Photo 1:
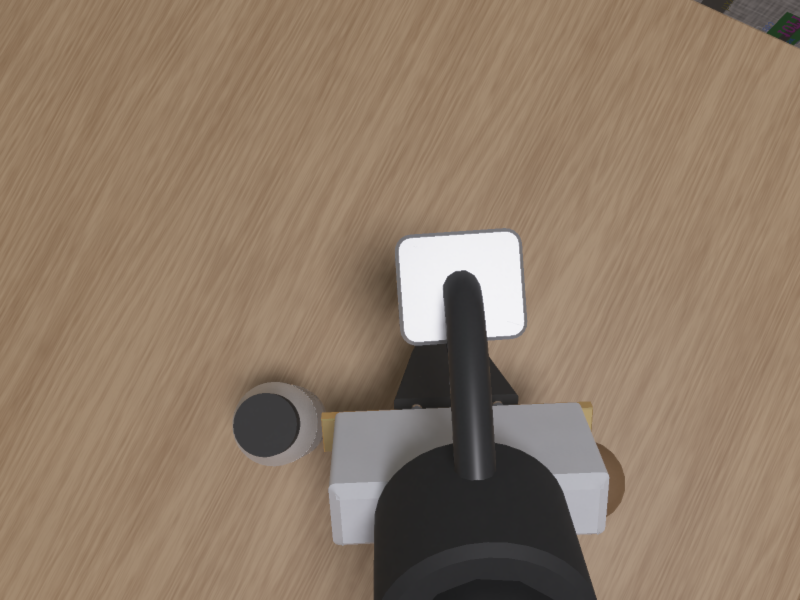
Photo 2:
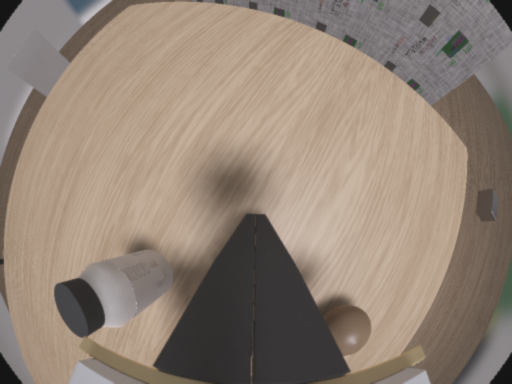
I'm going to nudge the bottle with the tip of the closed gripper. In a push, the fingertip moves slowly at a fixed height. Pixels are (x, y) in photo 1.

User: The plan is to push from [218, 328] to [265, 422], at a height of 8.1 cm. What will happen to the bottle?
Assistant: It starts to tip over.
